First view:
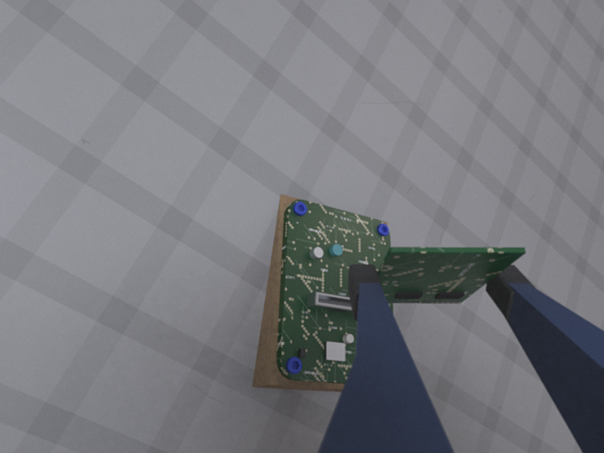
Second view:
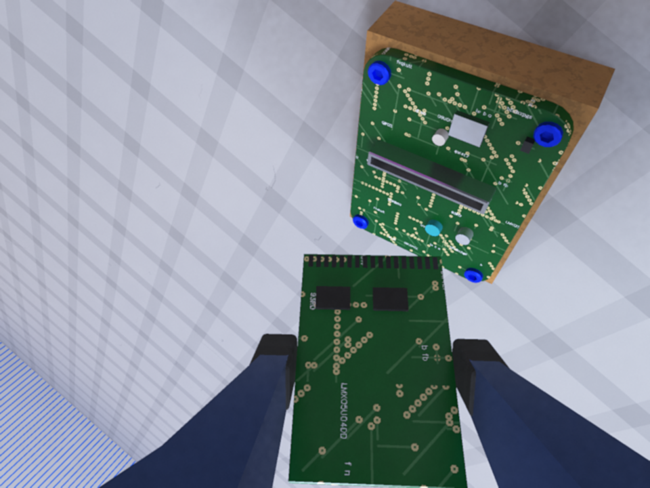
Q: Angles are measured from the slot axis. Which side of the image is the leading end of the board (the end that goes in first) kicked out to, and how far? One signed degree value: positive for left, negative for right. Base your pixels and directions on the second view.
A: 29°
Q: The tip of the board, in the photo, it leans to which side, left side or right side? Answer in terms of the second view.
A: left
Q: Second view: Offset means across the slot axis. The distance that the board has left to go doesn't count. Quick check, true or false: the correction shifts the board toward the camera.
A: False
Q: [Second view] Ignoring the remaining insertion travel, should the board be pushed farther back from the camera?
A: Yes.
